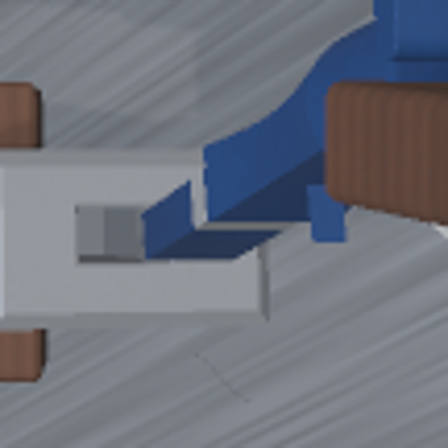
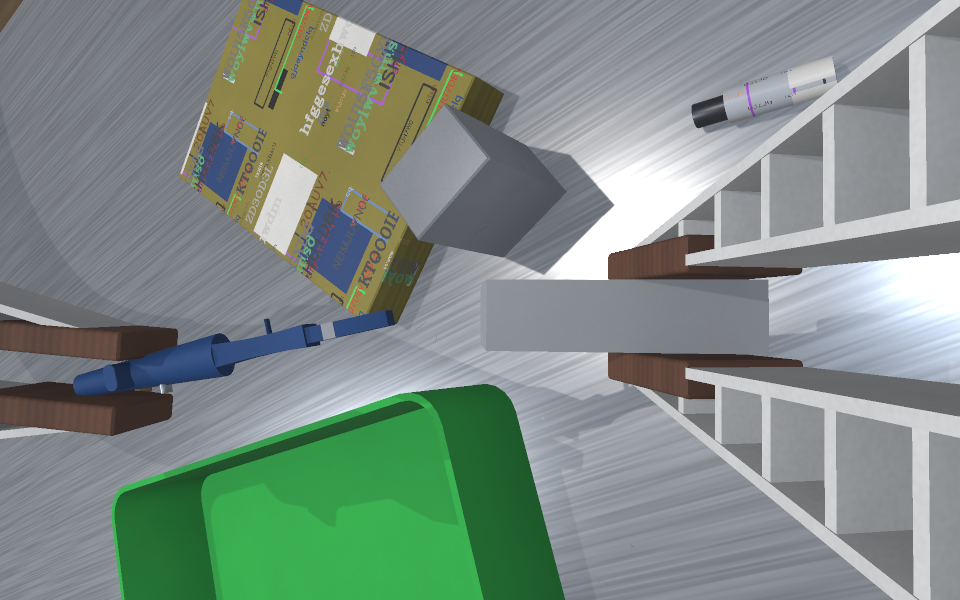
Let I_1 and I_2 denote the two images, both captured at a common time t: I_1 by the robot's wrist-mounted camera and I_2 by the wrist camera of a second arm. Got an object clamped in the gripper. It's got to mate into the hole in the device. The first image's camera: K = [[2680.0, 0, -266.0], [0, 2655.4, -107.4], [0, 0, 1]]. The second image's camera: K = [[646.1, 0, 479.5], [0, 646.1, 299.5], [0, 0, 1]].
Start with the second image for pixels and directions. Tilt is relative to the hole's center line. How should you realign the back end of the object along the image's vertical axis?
Tilt it up
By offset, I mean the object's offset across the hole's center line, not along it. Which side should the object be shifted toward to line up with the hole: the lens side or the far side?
the far side
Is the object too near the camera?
Yes
